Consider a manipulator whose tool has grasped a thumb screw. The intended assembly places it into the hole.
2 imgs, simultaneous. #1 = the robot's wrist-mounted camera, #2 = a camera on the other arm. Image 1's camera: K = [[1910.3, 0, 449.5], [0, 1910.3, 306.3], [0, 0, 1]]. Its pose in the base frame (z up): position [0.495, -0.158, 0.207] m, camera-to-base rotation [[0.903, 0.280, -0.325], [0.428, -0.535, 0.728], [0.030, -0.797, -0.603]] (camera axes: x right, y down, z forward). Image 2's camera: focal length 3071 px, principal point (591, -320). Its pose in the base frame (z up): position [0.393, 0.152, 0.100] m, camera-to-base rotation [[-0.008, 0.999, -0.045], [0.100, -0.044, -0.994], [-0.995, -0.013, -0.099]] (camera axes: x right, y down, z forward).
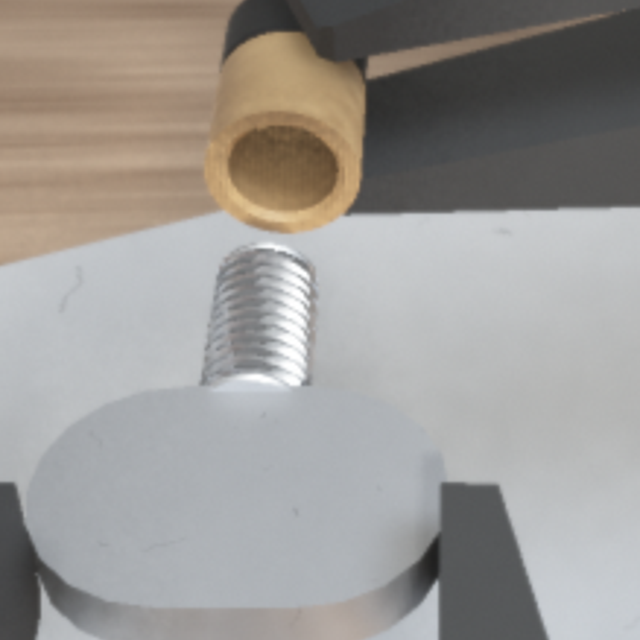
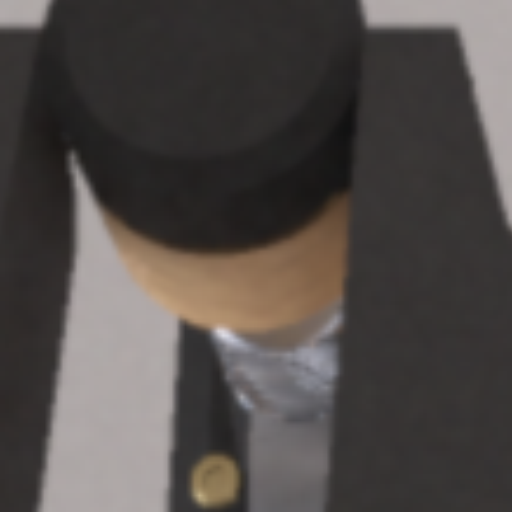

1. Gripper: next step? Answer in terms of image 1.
It's lined up and straight, so push it straight in.
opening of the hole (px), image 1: (282, 174)
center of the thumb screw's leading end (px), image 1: (268, 279)
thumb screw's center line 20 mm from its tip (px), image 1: (250, 432)
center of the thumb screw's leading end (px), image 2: (276, 272)
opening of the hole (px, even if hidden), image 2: (250, 190)
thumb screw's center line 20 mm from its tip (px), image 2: (304, 361)
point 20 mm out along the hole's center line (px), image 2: (283, 295)
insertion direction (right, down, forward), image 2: [0.00, -0.46, -0.89]
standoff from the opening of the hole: 15.9 mm
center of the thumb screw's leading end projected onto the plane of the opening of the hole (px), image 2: (250, 187)
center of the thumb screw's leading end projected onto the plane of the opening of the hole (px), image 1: (280, 173)
